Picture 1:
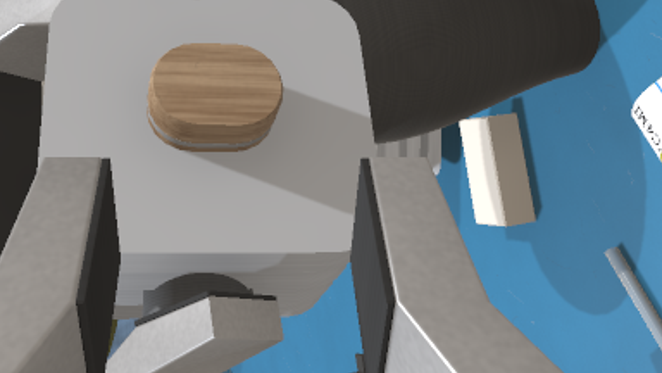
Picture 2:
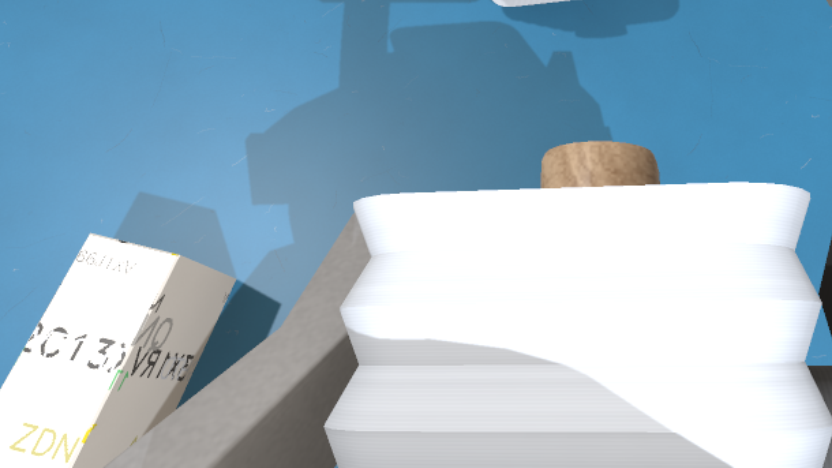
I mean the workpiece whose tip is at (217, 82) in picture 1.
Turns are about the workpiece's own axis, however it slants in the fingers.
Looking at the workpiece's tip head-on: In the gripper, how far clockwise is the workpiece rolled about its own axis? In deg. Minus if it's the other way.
6
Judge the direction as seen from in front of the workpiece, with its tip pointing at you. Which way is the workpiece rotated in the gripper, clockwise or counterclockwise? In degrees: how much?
6° clockwise
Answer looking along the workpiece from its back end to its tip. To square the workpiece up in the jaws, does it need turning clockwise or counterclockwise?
clockwise
